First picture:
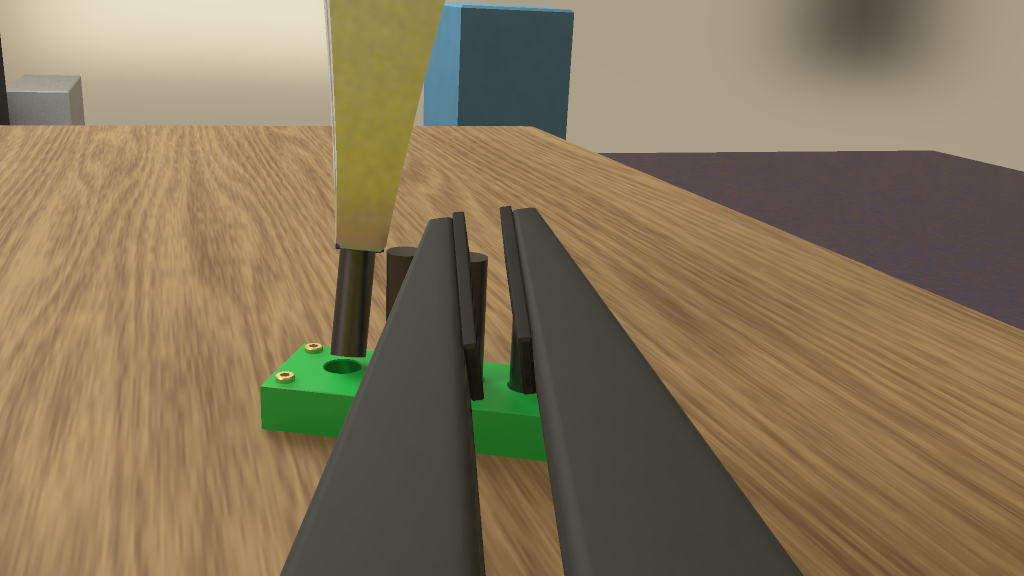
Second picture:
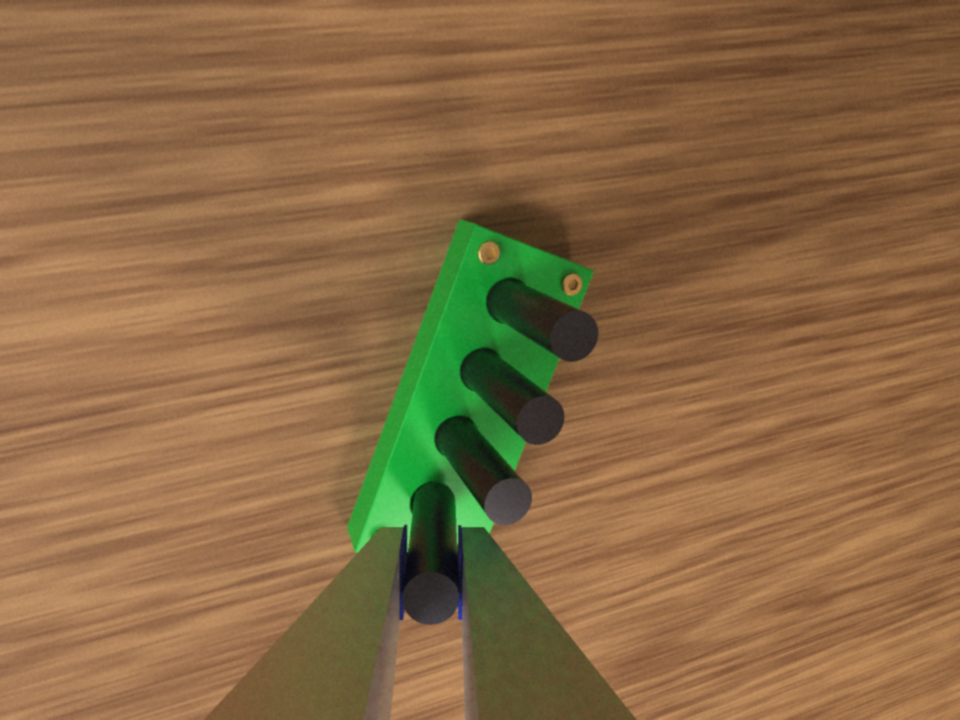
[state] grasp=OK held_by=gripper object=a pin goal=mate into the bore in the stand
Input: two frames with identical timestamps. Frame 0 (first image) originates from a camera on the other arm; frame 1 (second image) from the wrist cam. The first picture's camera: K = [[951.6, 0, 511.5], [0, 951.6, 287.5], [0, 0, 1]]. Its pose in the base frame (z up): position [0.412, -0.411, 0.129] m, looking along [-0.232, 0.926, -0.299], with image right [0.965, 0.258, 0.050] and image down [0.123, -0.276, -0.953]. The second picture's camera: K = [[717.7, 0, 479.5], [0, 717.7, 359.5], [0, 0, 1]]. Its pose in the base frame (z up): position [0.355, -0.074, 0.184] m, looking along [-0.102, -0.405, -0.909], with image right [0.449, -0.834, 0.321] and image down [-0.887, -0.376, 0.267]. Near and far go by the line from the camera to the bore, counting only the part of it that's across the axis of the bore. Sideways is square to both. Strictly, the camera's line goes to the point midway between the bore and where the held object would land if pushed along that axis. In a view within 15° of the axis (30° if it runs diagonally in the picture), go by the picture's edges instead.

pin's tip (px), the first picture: x=348, y=355
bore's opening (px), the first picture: x=342, y=366
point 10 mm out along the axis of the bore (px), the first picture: x=342, y=336
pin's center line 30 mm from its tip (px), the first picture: x=357, y=259
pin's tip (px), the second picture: x=434, y=502
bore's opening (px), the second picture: x=431, y=501
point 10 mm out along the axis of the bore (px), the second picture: x=441, y=519
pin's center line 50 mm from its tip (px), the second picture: x=430, y=595
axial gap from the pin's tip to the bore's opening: 3.5 mm
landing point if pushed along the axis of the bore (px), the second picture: x=431, y=496
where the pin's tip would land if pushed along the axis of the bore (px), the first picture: x=348, y=365
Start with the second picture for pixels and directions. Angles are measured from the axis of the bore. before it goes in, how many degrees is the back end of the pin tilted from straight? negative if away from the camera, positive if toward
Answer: +13°
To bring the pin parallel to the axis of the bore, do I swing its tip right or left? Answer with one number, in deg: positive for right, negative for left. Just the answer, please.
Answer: -11
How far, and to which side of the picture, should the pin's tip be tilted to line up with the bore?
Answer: 11° to the left
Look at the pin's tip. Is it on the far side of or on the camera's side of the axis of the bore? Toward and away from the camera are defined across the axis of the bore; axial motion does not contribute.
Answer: camera's side
